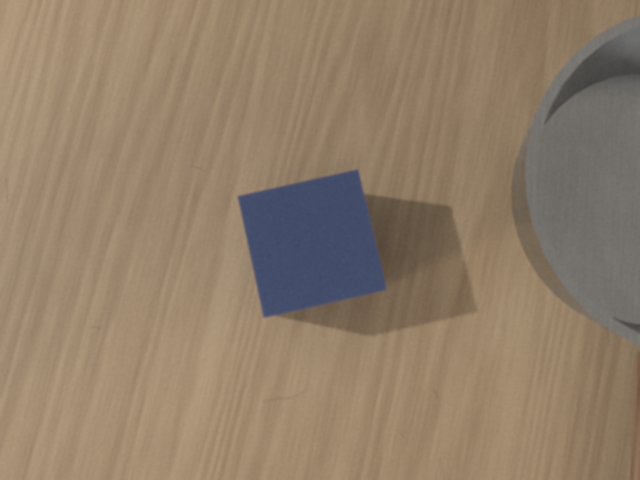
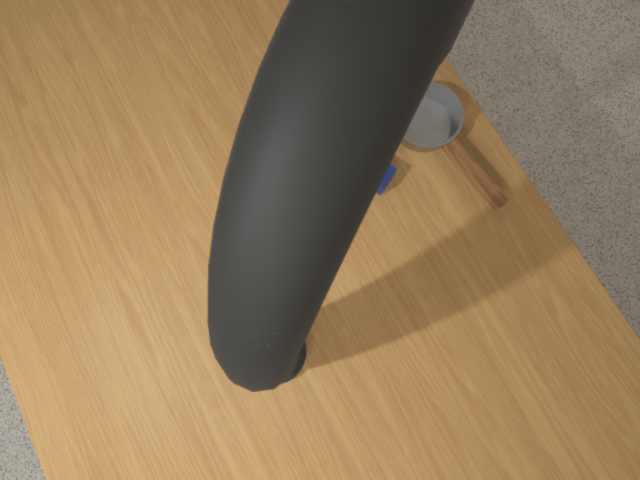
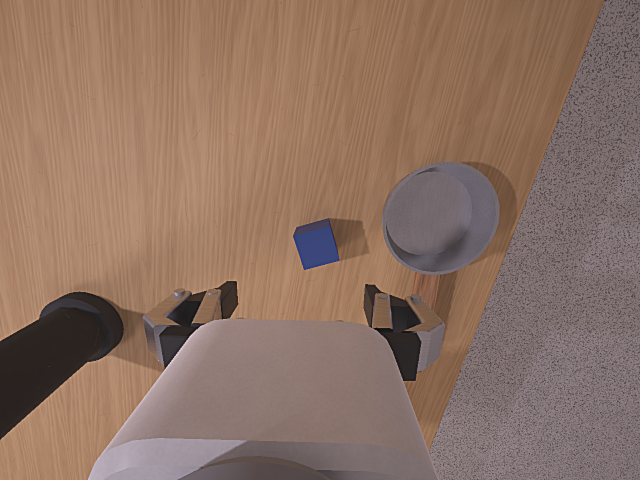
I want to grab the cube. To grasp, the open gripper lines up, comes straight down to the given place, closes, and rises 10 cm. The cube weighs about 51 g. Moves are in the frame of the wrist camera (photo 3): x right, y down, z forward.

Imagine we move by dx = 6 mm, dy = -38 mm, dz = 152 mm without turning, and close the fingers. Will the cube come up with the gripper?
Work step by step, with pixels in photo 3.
Open fingertips: [285, 230] and [347, 232]
Their height above the table: 14 mm
Way in: clear.
The fingers overlap it by 24 mm from their tips.
Width at the pads: 42 mm
Once gripped, the pads press on it about 15° from head-on.
Weight: about 51 g
Center of mass: [316, 243], 13 mm horizontally from the middle of where it's gripped
The pads can hold that.
Answer: Yes

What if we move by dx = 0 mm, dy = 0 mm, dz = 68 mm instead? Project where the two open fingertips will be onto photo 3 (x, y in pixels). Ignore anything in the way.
[264, 275] and [349, 278]

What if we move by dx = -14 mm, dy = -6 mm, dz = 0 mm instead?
[210, 282] and [337, 285]
